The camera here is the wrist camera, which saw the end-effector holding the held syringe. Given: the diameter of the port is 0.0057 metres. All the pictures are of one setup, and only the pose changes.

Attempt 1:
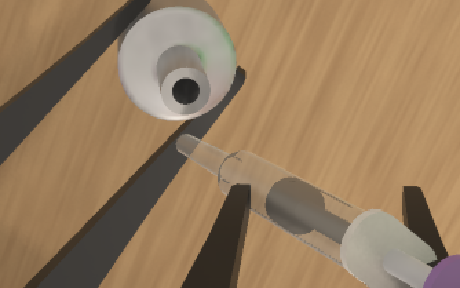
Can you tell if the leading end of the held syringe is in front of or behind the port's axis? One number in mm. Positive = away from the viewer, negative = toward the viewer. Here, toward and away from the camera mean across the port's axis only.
10.5
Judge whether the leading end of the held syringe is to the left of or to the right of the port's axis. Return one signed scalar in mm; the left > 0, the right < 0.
2.8
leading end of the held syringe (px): (184, 143)
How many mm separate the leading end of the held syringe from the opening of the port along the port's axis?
Can't tell exactly when looking along the axis: about 0 to 13 mm. A side view would settle it.

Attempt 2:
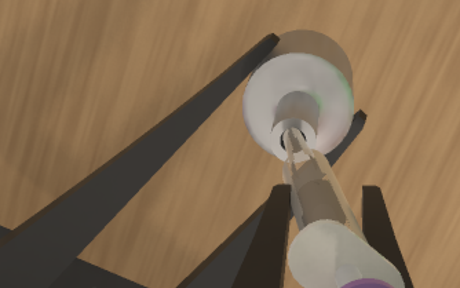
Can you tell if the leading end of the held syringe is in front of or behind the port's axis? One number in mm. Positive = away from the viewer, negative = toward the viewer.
-1.5
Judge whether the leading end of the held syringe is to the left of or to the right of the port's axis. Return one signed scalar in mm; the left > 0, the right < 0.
0.3
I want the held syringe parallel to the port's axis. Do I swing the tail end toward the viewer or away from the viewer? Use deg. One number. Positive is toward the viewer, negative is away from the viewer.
-3.3
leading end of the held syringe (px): (292, 136)
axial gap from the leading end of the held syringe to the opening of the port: 2.2 mm

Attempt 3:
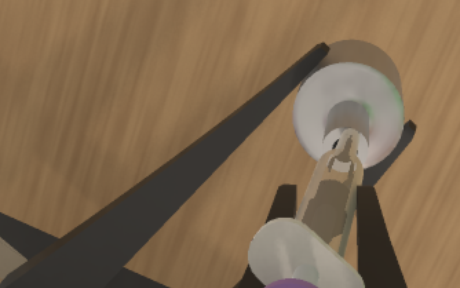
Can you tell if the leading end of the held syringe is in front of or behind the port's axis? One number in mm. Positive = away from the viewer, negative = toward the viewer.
-3.1
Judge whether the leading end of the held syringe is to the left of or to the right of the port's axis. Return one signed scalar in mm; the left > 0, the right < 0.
-0.9
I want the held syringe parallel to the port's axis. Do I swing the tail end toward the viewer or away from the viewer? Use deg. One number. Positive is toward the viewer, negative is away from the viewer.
-1.0
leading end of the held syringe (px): (350, 137)
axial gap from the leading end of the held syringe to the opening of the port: 0.7 mm

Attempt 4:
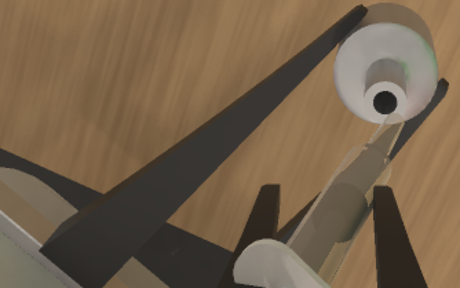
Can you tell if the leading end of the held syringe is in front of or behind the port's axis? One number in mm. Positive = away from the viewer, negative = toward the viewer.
-1.2
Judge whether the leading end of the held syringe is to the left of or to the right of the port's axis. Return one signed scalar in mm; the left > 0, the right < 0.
-2.2
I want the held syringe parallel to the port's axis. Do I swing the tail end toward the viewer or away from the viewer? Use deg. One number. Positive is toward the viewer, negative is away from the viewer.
3.0
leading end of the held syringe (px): (394, 121)
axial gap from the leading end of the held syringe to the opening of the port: 18.6 mm

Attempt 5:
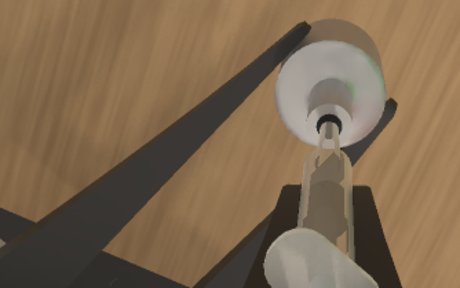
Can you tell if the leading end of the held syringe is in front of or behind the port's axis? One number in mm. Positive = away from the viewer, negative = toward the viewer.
0.0
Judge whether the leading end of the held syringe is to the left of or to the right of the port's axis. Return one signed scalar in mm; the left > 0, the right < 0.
0.0
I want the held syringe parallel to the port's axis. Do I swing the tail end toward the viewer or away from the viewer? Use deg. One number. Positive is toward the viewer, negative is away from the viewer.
0.0
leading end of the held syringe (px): (329, 130)
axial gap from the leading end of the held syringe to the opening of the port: 3.1 mm

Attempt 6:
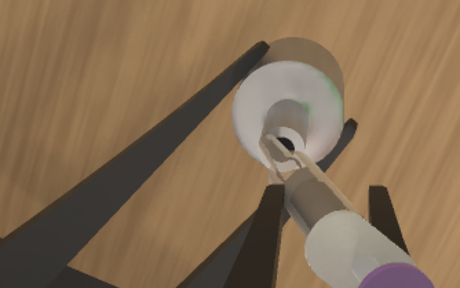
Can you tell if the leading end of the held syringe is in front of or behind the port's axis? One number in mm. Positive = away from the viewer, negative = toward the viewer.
-1.0
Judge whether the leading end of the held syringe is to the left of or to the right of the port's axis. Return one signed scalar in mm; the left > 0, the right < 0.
3.1
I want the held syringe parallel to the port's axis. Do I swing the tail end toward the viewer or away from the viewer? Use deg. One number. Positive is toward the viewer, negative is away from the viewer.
-6.5
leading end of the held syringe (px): (268, 143)
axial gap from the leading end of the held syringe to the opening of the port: 0.7 mm

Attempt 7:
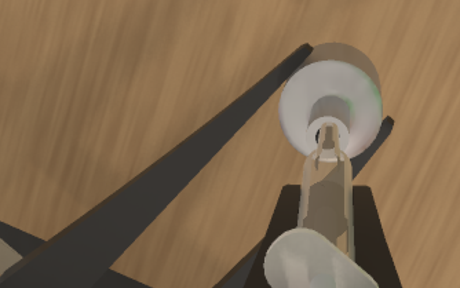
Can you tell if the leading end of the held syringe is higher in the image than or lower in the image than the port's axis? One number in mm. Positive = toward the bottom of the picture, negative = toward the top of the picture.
-6.2
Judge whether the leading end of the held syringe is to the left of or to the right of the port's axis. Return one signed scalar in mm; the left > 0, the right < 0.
-1.0
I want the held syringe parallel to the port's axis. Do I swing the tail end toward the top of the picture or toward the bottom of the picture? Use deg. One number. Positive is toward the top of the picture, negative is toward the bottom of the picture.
2.7
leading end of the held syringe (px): (329, 130)
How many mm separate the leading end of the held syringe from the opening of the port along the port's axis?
Can't tell exactly when looking along the axis: about 7 to 31 mm. A side view would settle it.

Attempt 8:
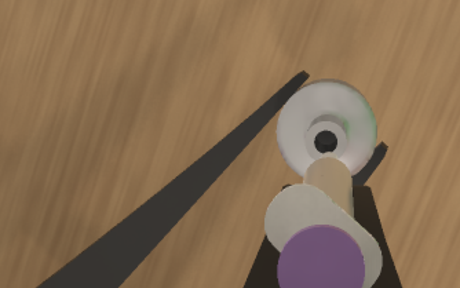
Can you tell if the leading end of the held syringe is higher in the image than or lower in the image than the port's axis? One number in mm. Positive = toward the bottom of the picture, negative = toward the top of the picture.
1.5
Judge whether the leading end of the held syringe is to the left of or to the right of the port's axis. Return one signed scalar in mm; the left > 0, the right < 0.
-1.0
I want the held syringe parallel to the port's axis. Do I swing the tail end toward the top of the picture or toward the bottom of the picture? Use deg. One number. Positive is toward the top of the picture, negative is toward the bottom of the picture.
2.1
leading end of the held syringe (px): (329, 161)
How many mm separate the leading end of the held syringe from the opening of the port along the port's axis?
Can't tell exactly when looking along the axis: about 16 to 41 mm. A side view would settle it.
